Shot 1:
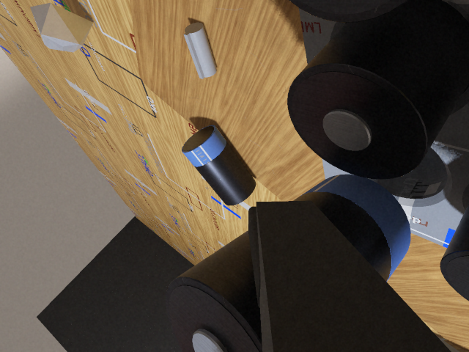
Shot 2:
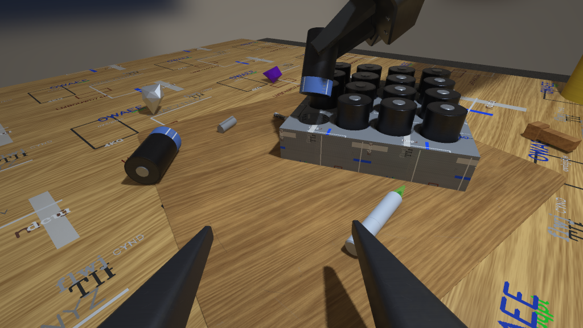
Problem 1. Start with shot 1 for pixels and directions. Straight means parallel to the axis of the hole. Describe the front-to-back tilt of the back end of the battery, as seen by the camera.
Leaning toward the camera
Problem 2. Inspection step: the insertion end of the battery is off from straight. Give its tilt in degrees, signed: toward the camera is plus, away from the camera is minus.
-26.9°
